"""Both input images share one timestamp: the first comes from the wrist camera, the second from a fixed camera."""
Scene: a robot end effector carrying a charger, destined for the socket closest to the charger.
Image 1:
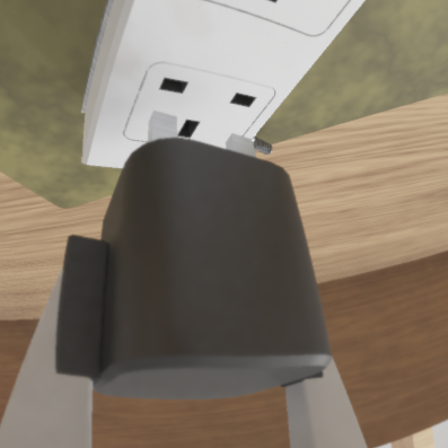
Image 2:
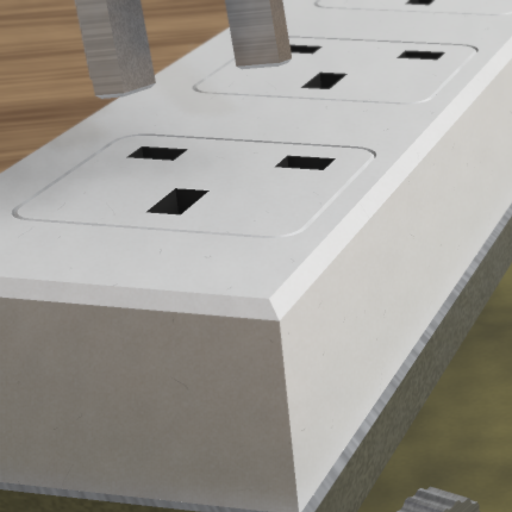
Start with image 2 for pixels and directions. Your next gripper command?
Tilt the charger's back end 3° right and 10° towards the camera, pivoting on its leading end. Shift the charger 4 mm right. Then push it straight in.
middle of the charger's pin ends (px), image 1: [188, 152]
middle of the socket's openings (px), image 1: [197, 113]
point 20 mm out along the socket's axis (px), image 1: [206, 168]
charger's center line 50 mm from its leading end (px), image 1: [198, 328]
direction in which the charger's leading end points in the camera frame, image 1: [-0.05, -0.78, 0.62]
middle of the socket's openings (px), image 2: [202, 181]
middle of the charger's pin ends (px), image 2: [156, 83]
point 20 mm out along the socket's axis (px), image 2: [184, 34]
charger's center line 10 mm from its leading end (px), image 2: [141, 5]
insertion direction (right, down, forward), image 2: [0.01, 0.90, 0.43]
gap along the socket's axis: 14 mm
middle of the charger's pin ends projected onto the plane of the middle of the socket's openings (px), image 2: [169, 184]
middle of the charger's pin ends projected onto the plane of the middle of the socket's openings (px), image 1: [183, 115]
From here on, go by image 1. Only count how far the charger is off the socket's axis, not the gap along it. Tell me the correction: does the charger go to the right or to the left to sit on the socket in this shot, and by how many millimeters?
To the right, 4 millimeters
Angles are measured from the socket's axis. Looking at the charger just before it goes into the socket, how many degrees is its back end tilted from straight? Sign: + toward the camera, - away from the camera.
+10°
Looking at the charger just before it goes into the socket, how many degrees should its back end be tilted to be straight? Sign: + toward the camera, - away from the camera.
-10°
